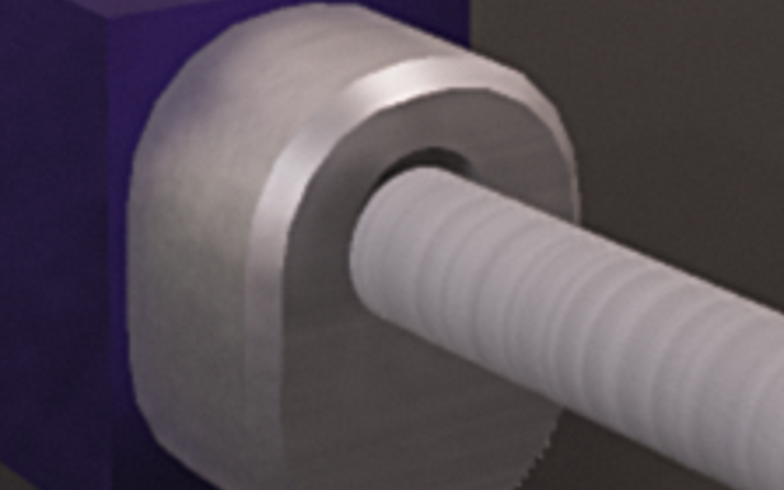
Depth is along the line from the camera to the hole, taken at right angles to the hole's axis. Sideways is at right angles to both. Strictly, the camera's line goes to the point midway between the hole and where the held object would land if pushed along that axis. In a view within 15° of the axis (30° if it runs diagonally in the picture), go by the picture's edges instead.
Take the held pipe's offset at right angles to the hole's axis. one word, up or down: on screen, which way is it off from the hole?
down
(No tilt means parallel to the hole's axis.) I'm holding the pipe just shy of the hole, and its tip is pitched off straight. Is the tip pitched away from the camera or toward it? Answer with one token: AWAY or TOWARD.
TOWARD
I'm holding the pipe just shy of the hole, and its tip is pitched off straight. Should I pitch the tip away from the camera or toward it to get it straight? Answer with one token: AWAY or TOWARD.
AWAY
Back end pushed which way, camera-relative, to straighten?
Toward the camera.
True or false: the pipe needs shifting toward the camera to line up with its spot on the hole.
False
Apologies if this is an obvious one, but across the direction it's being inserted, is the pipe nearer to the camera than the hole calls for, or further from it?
nearer
